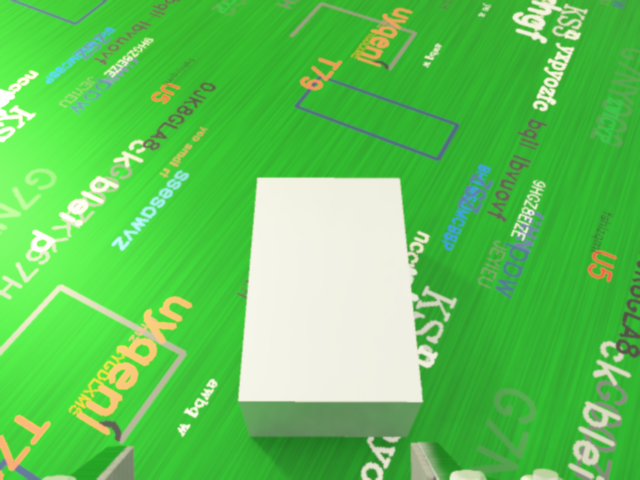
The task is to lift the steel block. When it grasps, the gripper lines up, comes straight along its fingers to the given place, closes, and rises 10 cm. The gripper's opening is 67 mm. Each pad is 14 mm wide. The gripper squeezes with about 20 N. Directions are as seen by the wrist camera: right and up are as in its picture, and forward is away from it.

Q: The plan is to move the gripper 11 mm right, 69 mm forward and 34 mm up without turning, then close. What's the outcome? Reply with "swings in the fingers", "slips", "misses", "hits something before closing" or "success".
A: success

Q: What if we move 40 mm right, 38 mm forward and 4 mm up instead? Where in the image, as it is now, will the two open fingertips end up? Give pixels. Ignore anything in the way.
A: (302, 412) and (519, 410)
